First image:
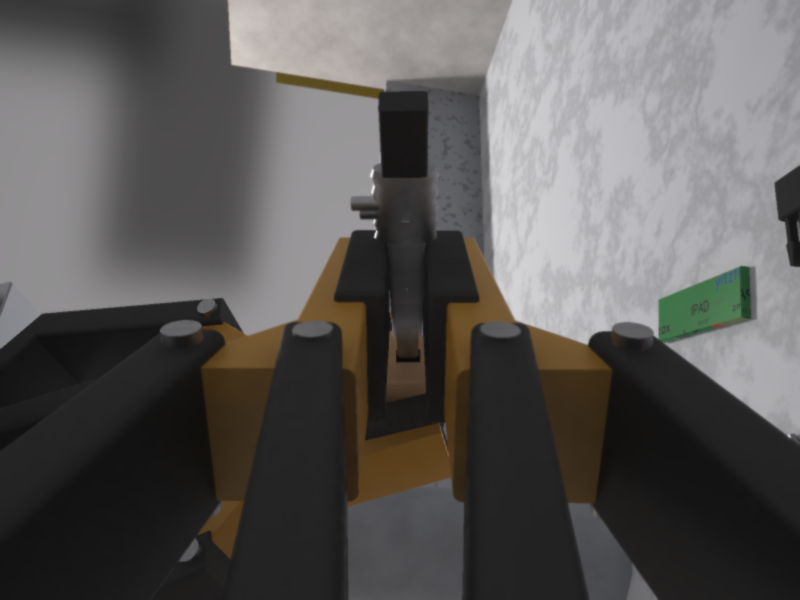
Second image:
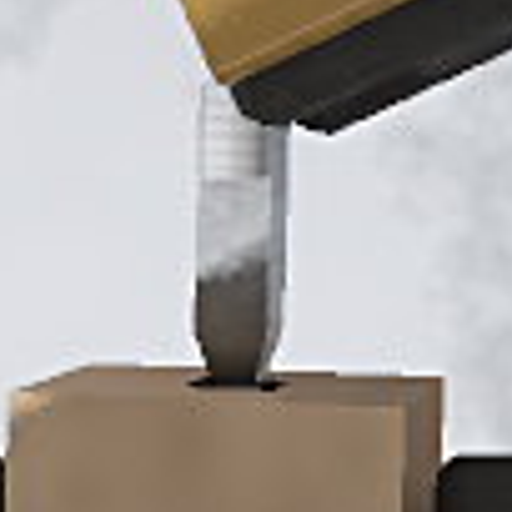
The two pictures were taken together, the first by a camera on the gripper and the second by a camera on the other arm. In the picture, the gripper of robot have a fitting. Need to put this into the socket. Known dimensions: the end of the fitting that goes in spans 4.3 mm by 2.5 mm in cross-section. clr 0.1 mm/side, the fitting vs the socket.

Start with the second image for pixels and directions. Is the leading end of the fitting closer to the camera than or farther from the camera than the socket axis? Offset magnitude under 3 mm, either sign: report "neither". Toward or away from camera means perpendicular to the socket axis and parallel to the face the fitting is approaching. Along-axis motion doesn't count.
neither

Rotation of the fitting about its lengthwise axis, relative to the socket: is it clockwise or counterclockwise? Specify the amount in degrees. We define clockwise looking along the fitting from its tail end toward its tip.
0°

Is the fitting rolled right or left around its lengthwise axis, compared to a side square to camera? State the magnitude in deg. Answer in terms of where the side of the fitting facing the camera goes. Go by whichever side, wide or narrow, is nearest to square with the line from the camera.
left, 8°

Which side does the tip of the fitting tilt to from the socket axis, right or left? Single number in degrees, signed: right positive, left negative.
0

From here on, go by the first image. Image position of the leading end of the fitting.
(408, 355)

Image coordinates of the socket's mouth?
(408, 356)

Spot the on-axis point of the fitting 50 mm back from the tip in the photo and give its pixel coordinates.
(404, 150)

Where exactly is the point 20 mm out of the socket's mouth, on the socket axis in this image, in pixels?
(406, 288)

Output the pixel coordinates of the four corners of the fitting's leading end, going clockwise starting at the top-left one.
(401, 352), (414, 352), (414, 358), (401, 358)

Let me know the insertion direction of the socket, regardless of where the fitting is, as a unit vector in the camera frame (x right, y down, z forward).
[0.02, 0.68, 0.74]

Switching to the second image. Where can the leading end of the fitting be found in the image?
(237, 379)

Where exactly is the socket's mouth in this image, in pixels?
(237, 383)

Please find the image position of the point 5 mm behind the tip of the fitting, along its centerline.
(242, 234)

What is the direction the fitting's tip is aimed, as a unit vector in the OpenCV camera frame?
[-0.03, 0.98, 0.20]

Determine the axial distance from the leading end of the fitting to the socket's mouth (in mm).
0.2 mm

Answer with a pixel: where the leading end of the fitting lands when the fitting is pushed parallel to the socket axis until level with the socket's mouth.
(237, 383)

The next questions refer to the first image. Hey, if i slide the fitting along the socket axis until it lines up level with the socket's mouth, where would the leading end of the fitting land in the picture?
(408, 356)
